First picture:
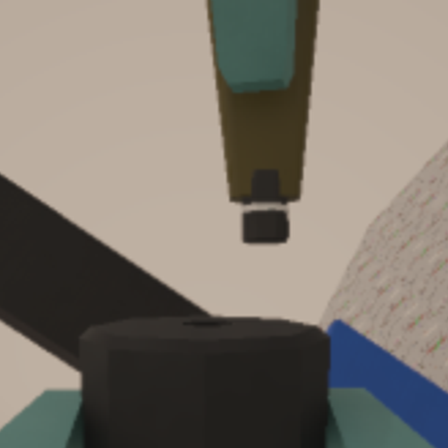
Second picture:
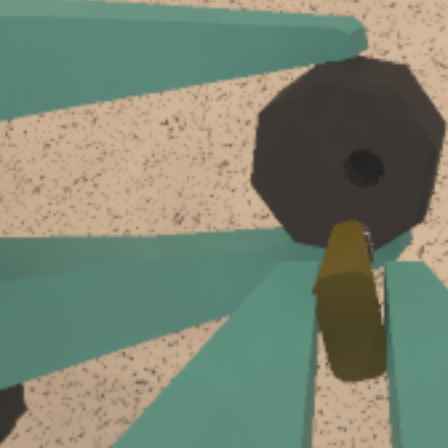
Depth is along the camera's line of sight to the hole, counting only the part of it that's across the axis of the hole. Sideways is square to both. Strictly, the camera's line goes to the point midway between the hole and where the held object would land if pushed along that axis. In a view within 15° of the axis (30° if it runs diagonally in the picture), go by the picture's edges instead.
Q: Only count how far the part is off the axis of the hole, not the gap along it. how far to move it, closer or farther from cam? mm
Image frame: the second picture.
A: closer, 6.7 mm
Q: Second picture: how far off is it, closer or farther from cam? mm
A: farther, 6.7 mm
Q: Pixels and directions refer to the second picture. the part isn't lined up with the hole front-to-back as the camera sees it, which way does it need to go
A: forward, toward the camera
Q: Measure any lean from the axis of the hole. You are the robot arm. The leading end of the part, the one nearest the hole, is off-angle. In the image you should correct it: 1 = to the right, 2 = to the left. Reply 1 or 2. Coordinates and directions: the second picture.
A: 1
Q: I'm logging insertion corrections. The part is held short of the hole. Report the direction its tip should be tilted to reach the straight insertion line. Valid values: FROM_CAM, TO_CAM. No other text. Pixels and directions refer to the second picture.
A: TO_CAM
